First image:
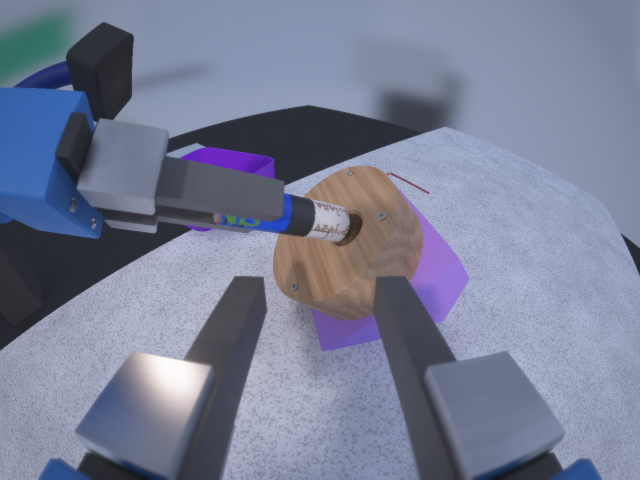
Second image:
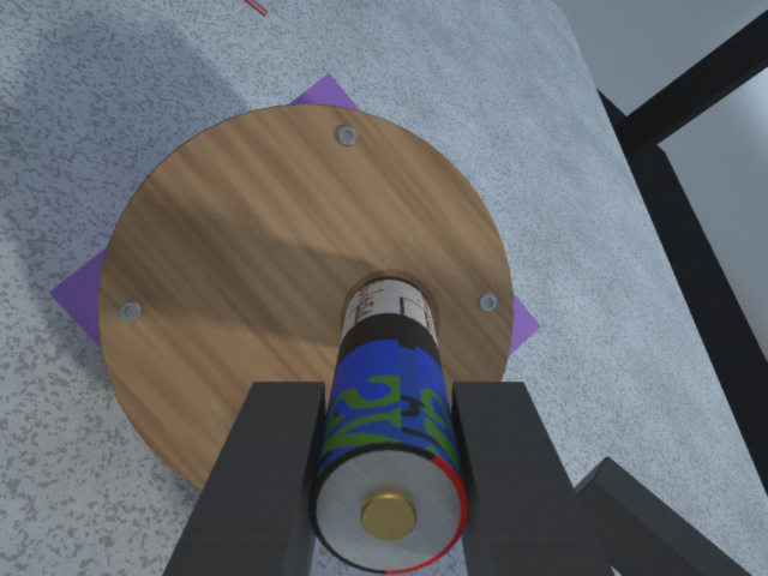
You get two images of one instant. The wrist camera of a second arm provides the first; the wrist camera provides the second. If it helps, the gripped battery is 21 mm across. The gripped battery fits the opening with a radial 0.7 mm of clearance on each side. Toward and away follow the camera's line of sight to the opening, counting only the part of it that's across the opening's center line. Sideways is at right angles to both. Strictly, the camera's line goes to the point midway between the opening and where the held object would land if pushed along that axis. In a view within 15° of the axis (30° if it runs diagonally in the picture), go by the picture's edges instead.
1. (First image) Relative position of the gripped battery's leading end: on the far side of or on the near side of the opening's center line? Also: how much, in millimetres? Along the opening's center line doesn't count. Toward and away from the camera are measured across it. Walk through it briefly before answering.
Tip at (338, 224), opening at (345, 228)
Gap along the axis ≈ 5.0 mm
Pushed straight in, it lands at (343, 228)
Its miss has a component of 1.1 px to the far side
Scale that way ≈ 1.05 px/mm
Offset = 1.1 / 1.05 = 1.0 mm
Answer: Far side, 1.0 mm

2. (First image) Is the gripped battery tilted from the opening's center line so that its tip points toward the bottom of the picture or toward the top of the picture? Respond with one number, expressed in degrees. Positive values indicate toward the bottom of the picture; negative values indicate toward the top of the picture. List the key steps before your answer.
Tip at (338, 224)
30 mm back along its center line: (293, 215)
If it were straight, that would be at (303, 194)
The difference has a component of 22.3 px toward the bottom of the picture
At about 1.91 px/mm, that's 22.3 / 1.91 = 11.7 mm
Its rear end leans asin(11.7 / 30) = 23° that way, so its tip points toward the top of the picture
Answer: -23
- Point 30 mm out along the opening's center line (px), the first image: (311, 199)
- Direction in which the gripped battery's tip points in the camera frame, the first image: [0.82, 0.12, 0.56]
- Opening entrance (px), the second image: (390, 320)
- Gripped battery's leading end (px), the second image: (388, 320)
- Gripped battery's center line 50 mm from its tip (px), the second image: (388, 430)
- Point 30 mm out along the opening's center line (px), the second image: (416, 319)
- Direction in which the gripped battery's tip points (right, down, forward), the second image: [0.00, -0.32, 0.95]
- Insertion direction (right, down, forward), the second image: [-0.17, 0.04, 0.98]
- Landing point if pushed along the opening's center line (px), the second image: (385, 320)
